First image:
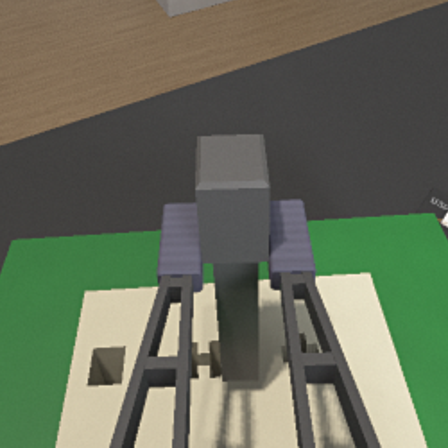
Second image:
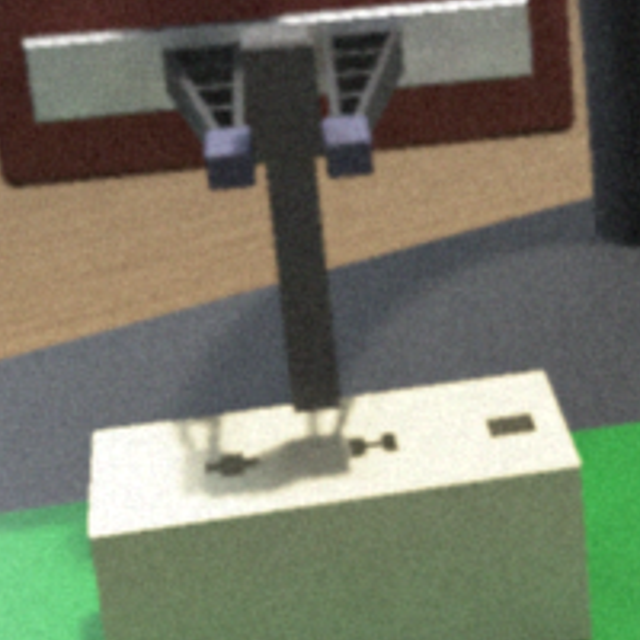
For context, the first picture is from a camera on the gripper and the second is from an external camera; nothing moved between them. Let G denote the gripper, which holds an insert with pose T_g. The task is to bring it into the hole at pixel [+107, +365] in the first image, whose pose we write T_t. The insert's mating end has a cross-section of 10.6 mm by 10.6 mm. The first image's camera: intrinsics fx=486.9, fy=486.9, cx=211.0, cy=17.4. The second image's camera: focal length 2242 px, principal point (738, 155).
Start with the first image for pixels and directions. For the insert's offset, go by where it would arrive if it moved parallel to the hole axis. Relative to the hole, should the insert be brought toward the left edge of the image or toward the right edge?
It should be brought toward the left edge.

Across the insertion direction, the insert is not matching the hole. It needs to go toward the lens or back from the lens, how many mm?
Back from the lens, 15 mm.

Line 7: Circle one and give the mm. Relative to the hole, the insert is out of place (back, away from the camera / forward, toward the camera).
Forward, toward the camera, 15 mm

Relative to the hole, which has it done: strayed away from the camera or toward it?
toward
